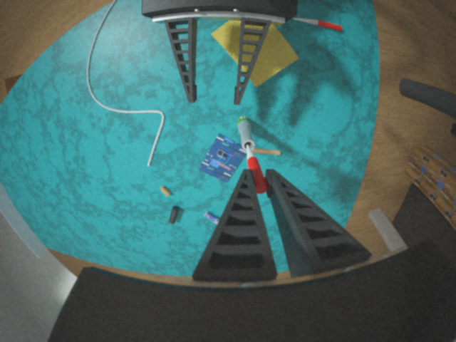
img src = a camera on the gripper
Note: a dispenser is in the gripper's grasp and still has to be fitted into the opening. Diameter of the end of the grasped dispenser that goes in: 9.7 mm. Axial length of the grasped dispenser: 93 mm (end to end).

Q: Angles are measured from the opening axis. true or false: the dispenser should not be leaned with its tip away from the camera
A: true
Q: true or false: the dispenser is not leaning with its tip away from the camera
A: false
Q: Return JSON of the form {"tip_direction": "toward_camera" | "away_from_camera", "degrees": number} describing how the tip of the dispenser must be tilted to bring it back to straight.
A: {"tip_direction": "toward_camera", "degrees": 5}
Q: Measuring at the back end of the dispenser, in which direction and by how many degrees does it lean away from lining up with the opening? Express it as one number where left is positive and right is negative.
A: -2°
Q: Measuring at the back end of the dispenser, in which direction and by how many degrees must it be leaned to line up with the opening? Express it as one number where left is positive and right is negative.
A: +2°
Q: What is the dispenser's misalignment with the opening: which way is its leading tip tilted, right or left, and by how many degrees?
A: Left, 2 degrees
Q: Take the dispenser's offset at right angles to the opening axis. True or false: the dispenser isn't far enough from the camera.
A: True
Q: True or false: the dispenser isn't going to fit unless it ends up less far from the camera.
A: False
